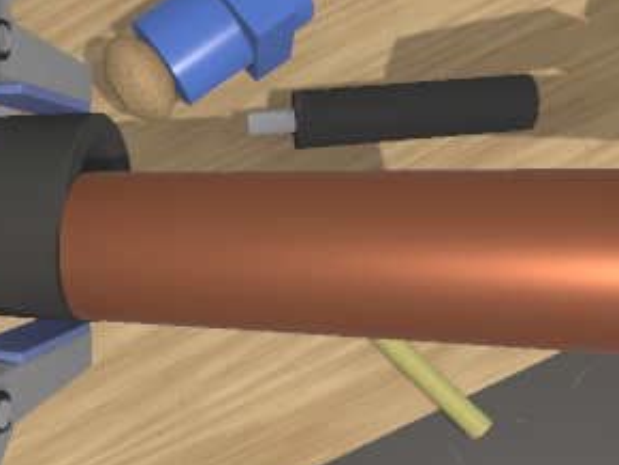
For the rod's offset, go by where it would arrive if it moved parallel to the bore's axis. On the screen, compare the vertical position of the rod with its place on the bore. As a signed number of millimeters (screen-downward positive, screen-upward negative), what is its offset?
+6.5 mm

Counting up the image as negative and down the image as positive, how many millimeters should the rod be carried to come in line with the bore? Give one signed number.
-6.5 mm

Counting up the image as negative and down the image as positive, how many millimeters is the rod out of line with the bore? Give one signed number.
+6.5 mm

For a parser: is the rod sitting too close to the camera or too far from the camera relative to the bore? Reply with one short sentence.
It is too close to the camera.

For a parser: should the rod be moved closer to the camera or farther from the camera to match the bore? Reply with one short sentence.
It should be moved farther from the camera.

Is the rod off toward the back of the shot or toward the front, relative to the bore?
Toward the front
